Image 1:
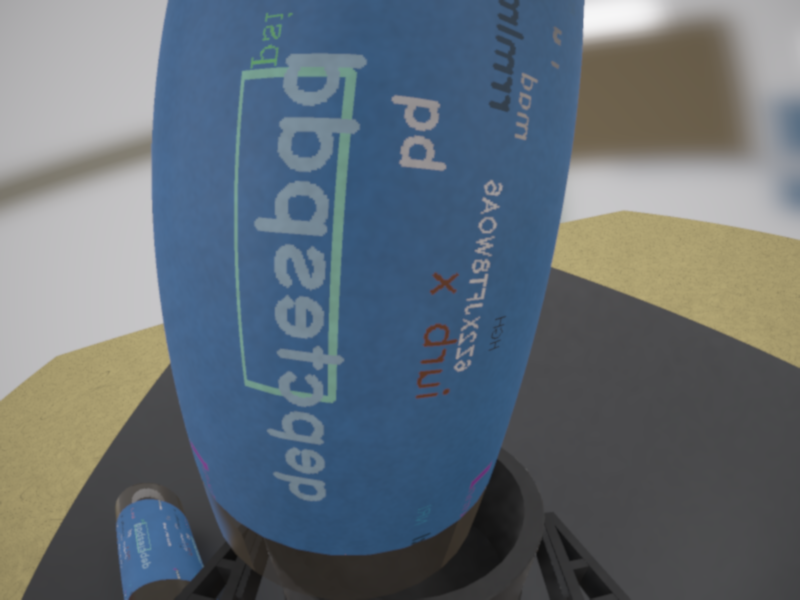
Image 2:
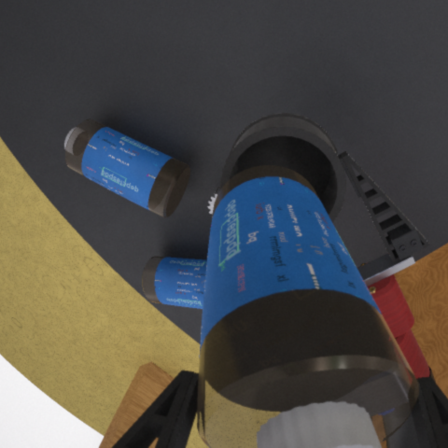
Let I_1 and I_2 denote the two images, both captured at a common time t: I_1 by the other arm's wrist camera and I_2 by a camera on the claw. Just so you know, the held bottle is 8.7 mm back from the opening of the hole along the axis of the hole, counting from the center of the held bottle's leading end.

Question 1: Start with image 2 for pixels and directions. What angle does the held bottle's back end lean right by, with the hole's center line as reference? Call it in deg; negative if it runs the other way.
8.2
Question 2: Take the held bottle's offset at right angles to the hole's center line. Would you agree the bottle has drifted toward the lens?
No
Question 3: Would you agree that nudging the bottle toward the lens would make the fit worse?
No
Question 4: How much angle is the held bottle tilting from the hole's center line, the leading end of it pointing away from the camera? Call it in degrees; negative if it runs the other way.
-1.5
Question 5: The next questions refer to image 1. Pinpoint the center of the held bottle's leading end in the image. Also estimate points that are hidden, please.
[343, 486]
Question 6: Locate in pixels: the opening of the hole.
[402, 496]
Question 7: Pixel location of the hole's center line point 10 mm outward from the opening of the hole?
[402, 466]
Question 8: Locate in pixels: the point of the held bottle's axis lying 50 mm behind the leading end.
[351, 266]
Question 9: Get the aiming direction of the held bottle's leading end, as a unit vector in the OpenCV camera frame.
[-0.10, 0.93, 0.36]
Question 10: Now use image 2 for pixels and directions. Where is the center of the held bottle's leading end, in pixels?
[266, 215]
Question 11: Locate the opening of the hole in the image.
[283, 189]
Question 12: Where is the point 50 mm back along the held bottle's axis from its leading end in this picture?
[277, 269]
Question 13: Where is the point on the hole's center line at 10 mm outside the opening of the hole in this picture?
[282, 196]
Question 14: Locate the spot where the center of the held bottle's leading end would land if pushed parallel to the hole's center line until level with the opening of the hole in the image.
[267, 208]
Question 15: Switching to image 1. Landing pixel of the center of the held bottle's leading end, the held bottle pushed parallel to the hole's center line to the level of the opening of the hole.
[346, 512]
